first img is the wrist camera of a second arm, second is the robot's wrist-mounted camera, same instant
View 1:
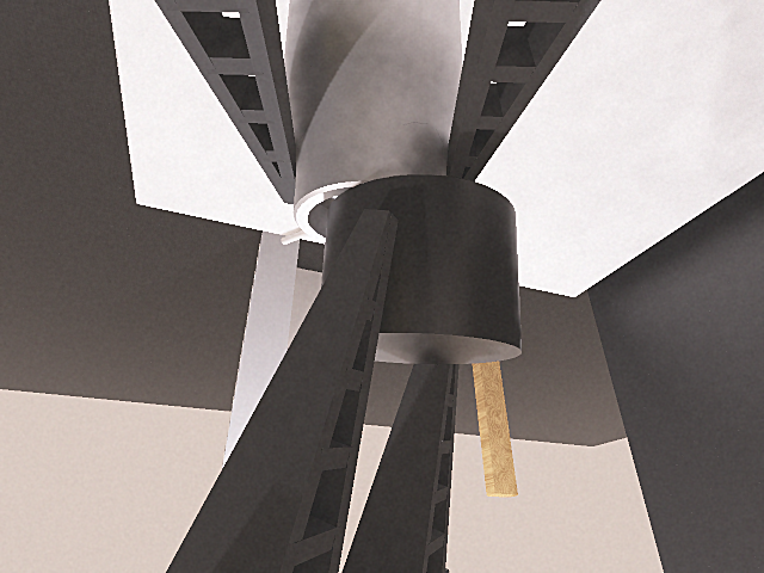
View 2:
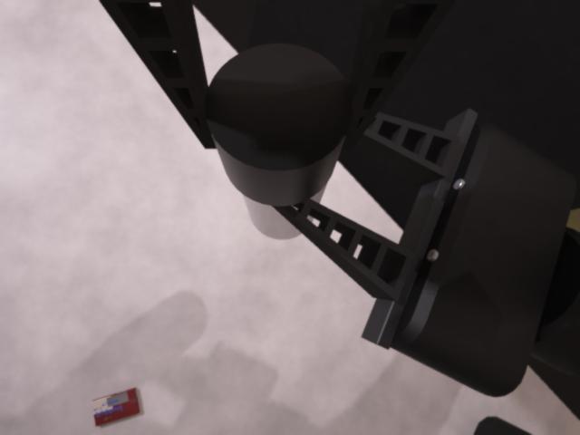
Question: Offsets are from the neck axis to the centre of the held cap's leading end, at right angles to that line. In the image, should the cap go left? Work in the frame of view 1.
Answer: Yes

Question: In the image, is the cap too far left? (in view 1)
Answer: No

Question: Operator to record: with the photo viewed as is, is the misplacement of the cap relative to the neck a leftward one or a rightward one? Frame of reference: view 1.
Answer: Rightward

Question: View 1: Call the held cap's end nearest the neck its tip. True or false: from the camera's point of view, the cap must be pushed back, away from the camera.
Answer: True

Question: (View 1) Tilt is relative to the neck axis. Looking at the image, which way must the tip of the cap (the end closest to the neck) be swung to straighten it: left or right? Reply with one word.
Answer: left

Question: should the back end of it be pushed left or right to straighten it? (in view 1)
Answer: right

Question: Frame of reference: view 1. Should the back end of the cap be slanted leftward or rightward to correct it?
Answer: It should be slanted rightward.
